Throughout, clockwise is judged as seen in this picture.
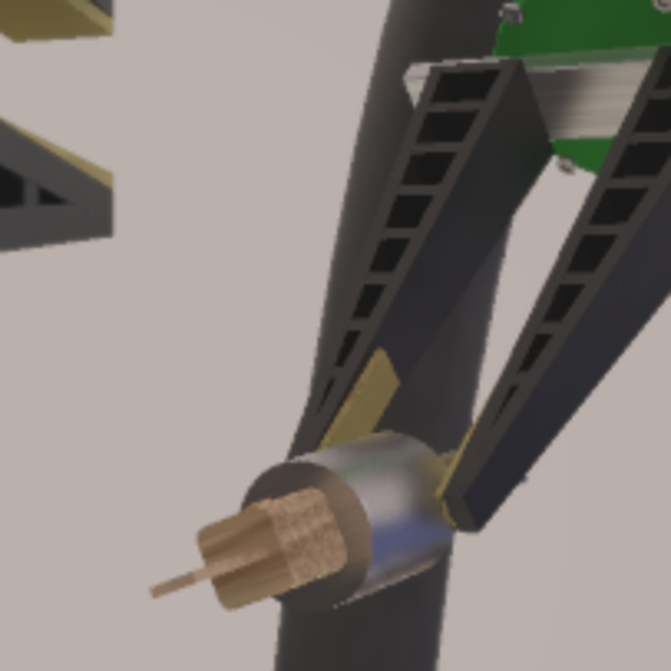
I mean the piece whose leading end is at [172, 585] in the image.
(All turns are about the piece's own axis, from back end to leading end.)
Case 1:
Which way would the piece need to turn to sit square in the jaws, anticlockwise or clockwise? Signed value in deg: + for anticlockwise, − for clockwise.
-22

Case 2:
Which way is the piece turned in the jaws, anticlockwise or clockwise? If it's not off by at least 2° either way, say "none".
anticlockwise
